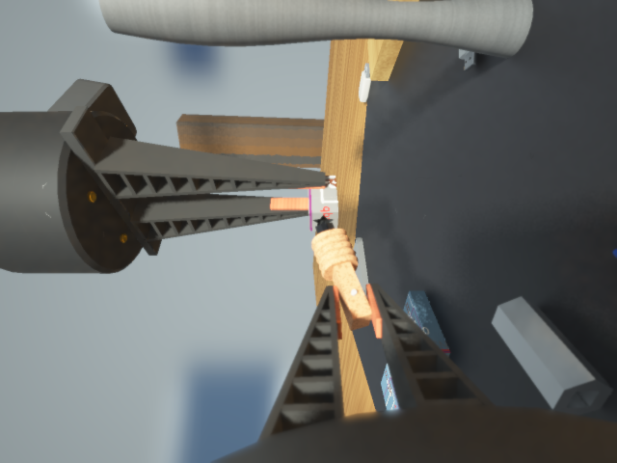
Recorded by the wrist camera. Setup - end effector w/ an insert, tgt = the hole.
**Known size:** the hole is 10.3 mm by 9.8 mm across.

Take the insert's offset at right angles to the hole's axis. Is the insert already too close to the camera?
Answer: Yes

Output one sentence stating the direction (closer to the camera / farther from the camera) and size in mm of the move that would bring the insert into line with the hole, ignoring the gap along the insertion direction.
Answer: Move it 12.3 mm farther from the camera.

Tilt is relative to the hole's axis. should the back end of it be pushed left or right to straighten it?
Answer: left
